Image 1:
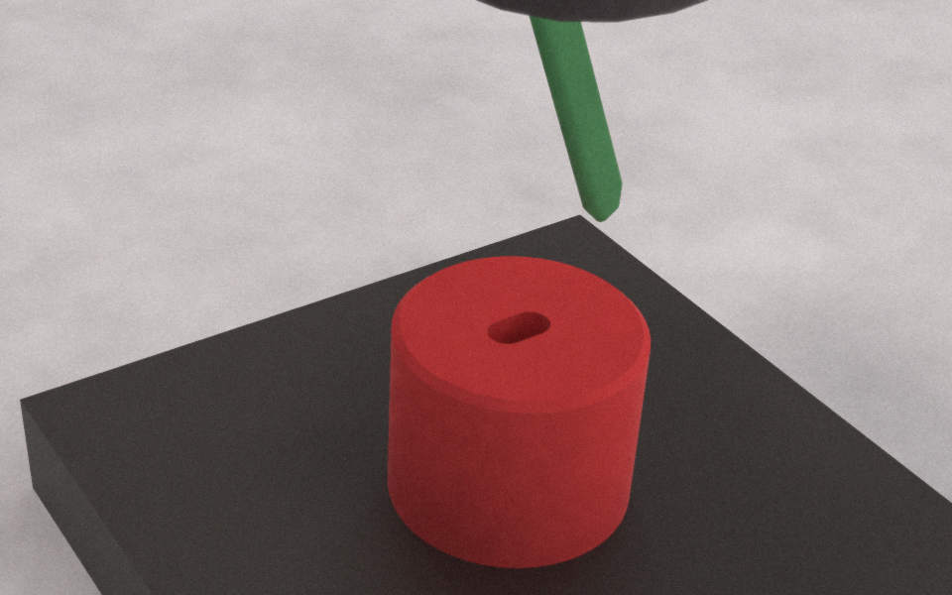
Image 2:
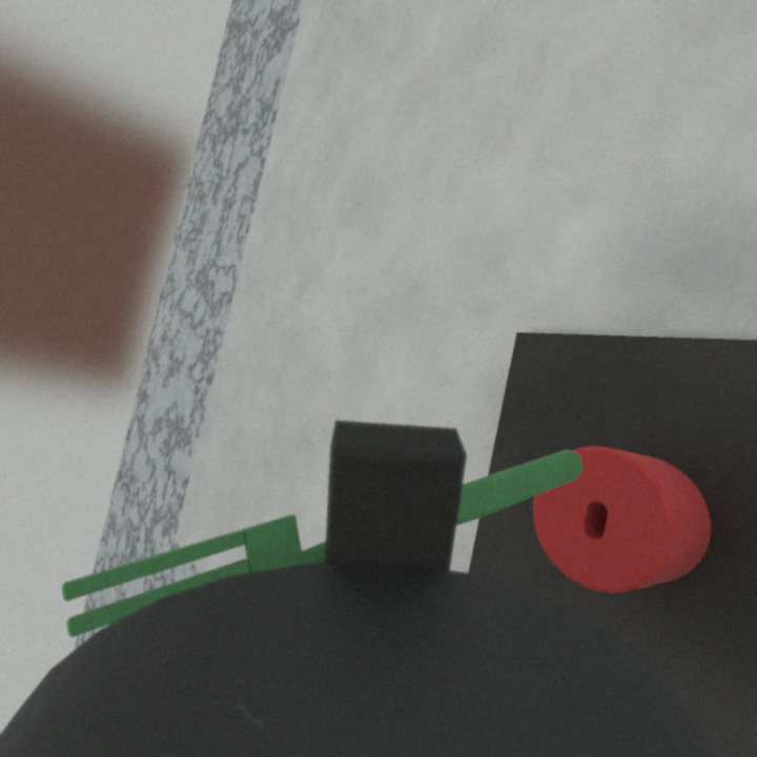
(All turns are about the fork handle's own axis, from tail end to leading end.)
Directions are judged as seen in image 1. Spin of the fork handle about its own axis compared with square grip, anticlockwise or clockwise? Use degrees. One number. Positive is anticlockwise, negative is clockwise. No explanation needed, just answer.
27
